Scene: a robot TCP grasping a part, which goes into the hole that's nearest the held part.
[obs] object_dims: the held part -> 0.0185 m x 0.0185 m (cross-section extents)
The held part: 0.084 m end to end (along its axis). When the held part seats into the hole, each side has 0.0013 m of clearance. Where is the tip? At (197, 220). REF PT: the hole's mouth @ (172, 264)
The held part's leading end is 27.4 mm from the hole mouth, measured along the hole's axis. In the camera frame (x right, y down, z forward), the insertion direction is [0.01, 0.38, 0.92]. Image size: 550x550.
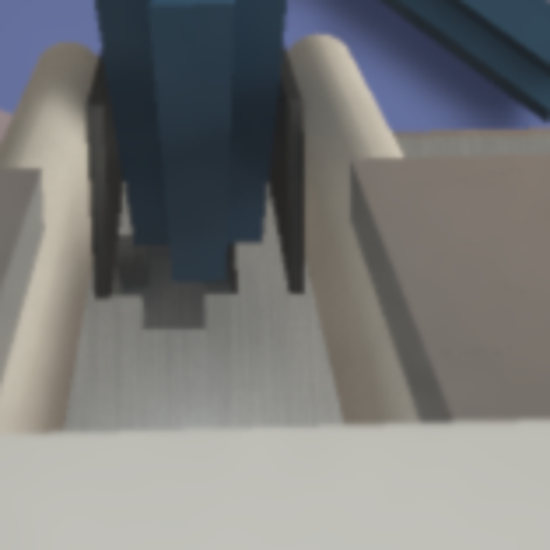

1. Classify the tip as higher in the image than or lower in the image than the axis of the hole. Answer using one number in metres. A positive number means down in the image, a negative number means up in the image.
0.0001
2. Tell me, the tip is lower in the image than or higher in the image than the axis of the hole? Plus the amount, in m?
Lower, 0.0001 m
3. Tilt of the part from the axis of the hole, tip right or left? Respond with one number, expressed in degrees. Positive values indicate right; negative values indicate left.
0
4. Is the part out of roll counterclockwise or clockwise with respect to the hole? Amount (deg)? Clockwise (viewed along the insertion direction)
Counterclockwise, 1 degree
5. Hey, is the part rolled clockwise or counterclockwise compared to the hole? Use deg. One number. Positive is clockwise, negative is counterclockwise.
-1
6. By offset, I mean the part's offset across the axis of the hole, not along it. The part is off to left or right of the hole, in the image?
Right
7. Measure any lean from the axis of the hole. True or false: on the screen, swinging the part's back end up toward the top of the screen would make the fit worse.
True
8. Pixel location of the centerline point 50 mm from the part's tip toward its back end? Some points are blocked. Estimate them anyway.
(193, 71)
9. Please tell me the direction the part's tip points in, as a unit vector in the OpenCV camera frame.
[0.02, 0.45, 0.89]
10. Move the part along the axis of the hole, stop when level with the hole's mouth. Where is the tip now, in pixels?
(197, 265)
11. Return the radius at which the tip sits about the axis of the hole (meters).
0.0041 m
